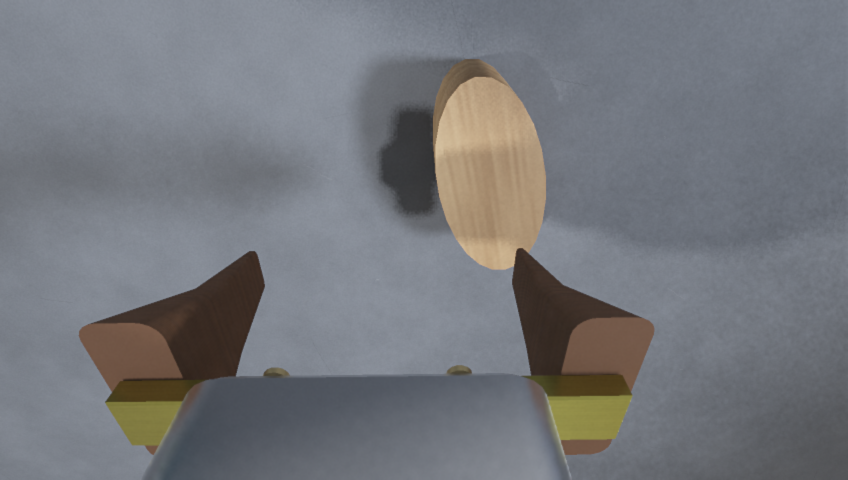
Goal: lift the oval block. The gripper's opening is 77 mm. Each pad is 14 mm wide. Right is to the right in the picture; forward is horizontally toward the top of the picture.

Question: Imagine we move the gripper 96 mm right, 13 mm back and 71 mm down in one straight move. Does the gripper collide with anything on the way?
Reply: Yes.
